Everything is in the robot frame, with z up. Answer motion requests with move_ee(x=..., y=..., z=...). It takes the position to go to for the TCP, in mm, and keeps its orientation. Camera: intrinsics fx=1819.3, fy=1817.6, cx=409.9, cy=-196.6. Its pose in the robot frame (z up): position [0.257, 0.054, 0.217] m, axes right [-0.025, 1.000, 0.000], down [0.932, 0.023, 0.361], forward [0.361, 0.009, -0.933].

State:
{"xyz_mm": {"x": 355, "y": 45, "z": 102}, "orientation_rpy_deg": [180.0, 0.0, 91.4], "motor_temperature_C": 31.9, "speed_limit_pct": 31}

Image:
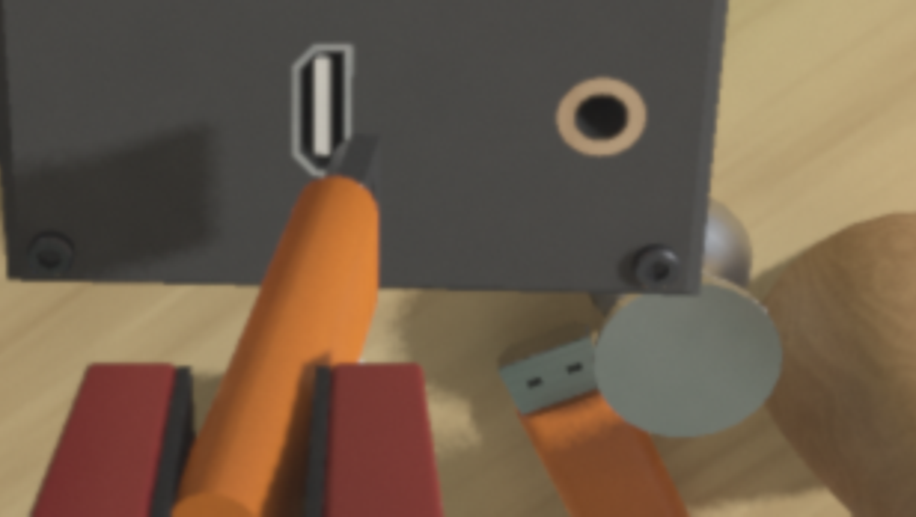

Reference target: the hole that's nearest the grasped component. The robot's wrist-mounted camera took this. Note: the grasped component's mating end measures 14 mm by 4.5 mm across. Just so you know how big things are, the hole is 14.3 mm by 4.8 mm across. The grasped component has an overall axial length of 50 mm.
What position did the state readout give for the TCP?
{"x": 355, "y": 45, "z": 102}
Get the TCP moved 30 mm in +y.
move_ee(x=355, y=75, z=102)
